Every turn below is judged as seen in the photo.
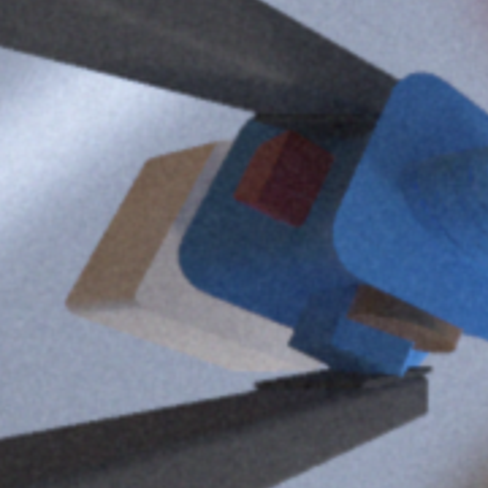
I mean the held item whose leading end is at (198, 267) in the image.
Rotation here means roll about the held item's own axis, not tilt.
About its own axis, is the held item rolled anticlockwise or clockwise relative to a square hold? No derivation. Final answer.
clockwise
